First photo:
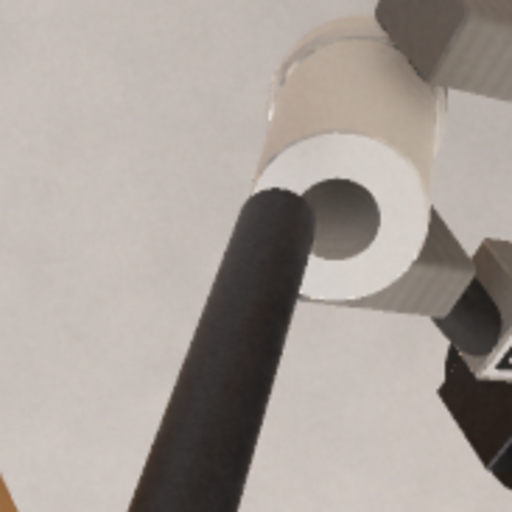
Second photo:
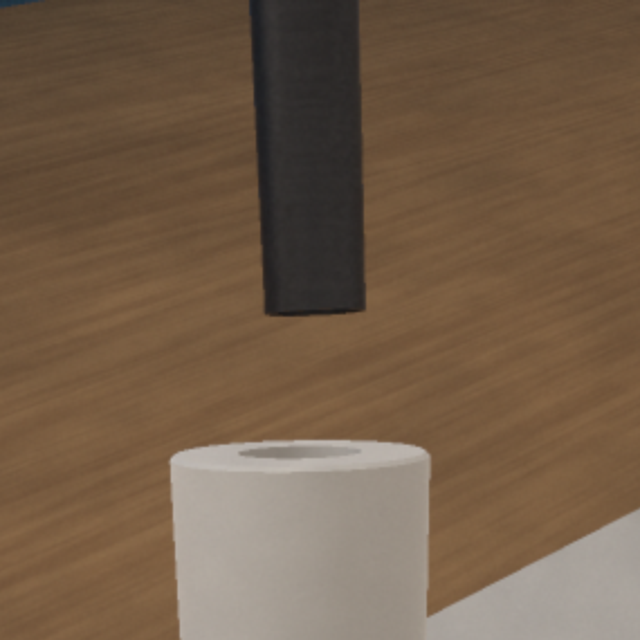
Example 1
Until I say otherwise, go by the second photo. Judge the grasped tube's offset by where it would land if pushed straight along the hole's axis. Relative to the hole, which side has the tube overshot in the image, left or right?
Right
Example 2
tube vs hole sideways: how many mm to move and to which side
1.7 mm, left
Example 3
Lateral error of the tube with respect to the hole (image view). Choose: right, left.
Right
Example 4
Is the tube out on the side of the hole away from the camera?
Yes
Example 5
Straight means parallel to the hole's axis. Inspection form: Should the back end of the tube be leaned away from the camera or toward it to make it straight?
The back end should be leaned 2° toward the camera.
